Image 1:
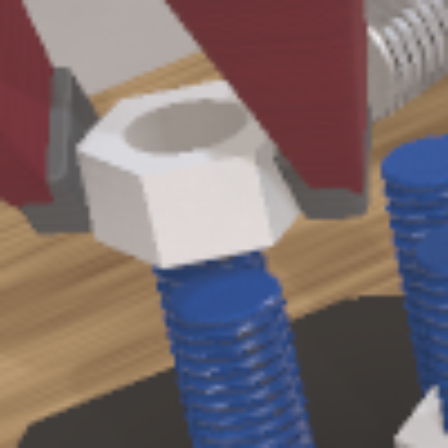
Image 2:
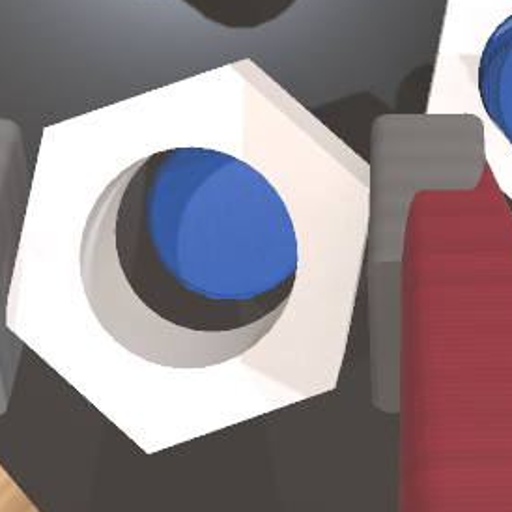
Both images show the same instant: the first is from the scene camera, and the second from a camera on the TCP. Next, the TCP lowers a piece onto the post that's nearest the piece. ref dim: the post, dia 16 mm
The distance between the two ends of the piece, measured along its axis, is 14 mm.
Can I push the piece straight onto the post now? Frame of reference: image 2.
Yes. It's lined up and straight, so slide it straight on.

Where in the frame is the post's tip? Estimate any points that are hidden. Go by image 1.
[223, 292]

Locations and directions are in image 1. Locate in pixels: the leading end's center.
[206, 219]

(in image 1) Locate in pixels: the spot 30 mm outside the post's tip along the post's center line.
[180, 88]

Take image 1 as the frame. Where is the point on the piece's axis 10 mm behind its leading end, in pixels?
[191, 151]

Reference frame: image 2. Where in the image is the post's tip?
[231, 213]

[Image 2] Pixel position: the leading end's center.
[213, 231]

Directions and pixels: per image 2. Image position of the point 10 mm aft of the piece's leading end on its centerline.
[195, 249]

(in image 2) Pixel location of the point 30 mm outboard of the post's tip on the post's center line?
[182, 268]

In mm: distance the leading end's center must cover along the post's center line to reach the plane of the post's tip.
10.9 mm

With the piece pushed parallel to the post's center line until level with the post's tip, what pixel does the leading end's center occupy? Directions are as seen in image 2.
[228, 214]

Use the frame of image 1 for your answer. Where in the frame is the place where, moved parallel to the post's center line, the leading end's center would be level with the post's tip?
[221, 292]
